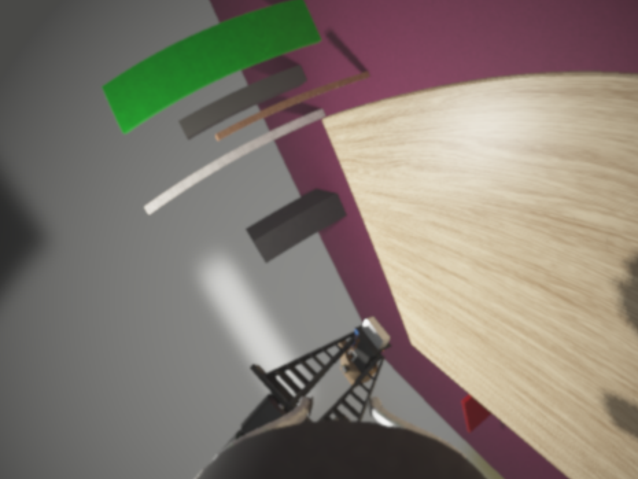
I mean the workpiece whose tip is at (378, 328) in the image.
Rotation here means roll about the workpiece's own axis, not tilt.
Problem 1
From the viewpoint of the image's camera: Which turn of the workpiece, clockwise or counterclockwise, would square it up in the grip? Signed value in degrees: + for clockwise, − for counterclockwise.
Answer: -13
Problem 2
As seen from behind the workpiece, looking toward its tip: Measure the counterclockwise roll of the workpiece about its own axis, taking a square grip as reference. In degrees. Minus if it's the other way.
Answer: 13
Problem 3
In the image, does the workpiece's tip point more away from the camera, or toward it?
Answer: toward
